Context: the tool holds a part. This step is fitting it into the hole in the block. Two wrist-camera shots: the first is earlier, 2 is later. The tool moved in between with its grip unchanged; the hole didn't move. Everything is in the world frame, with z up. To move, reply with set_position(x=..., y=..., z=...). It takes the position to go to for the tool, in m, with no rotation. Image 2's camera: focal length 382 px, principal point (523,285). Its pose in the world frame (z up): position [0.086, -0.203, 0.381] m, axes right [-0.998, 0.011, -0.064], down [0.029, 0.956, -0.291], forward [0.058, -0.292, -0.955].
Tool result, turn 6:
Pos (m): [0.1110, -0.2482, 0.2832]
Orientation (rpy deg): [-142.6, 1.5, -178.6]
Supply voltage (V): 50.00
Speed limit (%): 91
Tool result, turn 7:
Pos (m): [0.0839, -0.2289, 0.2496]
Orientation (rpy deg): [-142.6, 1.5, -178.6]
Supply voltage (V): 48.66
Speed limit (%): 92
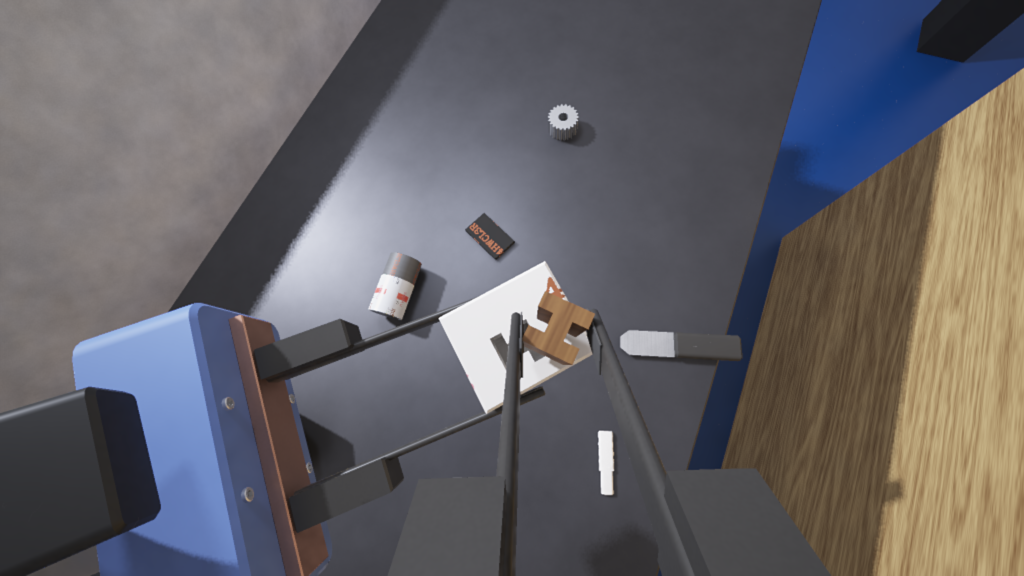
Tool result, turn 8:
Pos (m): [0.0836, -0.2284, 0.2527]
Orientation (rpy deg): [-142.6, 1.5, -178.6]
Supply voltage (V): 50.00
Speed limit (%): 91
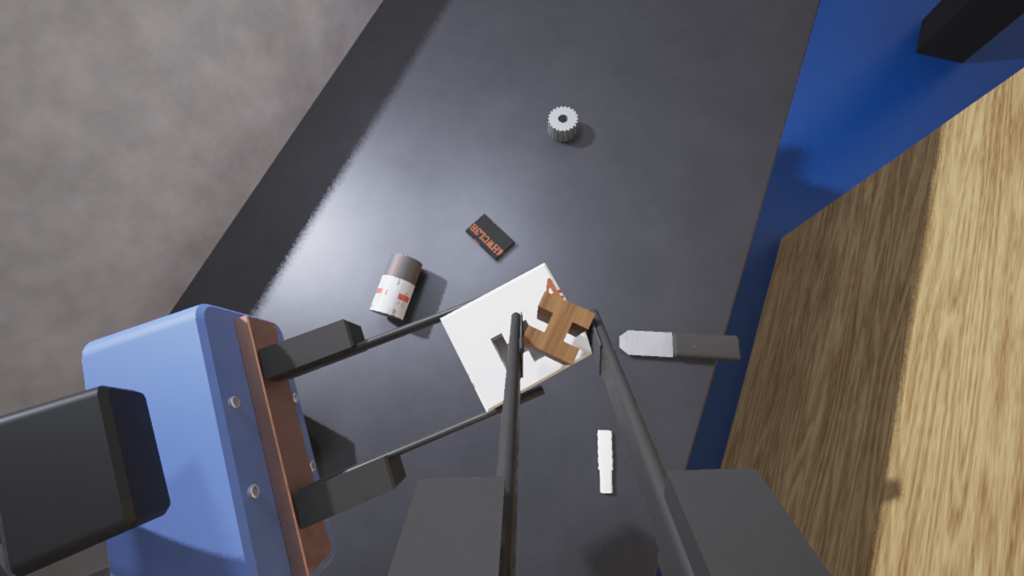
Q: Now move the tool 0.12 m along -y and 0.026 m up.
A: set_position(x=0.0836, y=-0.3484, z=0.2787)

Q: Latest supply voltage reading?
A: 50.00 V

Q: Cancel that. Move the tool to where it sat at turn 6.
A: set_position(x=0.1110, y=-0.2482, z=0.2832)
